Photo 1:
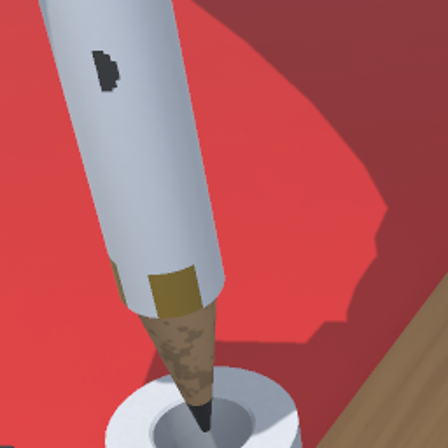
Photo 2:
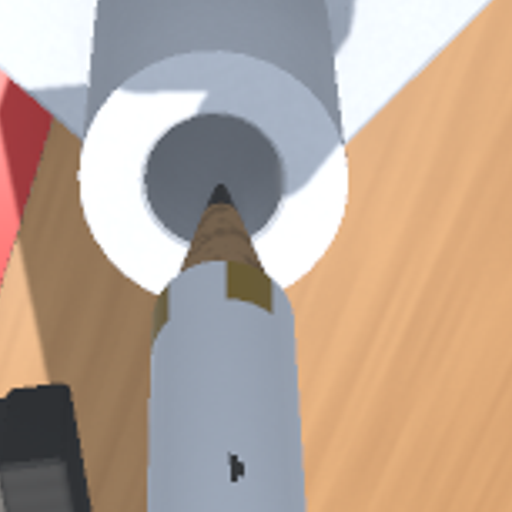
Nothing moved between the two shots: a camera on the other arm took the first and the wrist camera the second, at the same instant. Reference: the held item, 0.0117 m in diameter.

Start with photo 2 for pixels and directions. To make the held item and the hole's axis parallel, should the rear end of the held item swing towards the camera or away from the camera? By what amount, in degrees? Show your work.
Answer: If it were straight, the held item would be seen about 24° from end-on
It's seen about 28° from end-on
Its rear end leans 28 - 24 = 4° away from the camera, so its leading end points towards the camera
So: Towards, 4 degrees
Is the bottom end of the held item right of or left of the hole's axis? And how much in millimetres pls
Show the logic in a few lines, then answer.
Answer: Leading end at [220, 189], hole at [213, 183]
Gap along the axis ≈ 0.2 mm
Pushed straight in, it lands at [220, 189]
Its miss has a component of 6.5 px right
Scale that way ≈ 11.22 px/mm
Offset = 6.5 / 11.22 = 0.6 mm
So: Right, 0.6 mm
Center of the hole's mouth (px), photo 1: [202, 427]
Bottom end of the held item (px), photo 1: [205, 428]
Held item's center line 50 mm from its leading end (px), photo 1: [119, 59]
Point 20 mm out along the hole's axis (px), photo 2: [215, 284]
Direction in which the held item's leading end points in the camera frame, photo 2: [-0.04, -0.68, 0.73]
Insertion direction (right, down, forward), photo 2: [-0.04, -0.63, 0.77]
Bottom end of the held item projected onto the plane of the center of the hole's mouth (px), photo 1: [206, 430]
